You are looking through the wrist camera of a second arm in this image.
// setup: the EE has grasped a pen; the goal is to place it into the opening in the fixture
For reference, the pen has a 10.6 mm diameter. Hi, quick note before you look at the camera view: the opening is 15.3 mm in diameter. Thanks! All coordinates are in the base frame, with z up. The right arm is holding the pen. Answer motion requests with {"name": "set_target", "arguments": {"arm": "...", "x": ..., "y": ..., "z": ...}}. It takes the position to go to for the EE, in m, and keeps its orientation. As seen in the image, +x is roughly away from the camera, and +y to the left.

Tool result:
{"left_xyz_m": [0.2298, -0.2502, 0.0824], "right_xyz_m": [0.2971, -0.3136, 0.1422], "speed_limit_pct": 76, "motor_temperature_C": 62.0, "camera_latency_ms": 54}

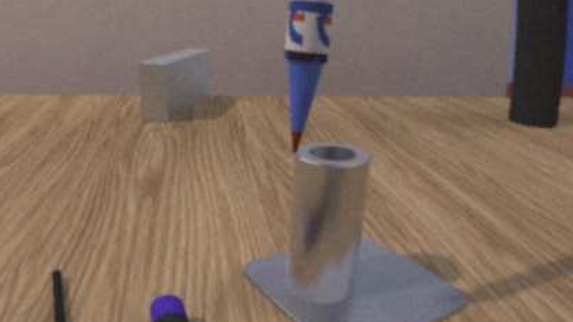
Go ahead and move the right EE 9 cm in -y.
{"name": "set_target", "arguments": {"arm": "right", "x": 0.2971, "y": -0.4036, "z": 0.1422}}
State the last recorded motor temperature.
62.0 C
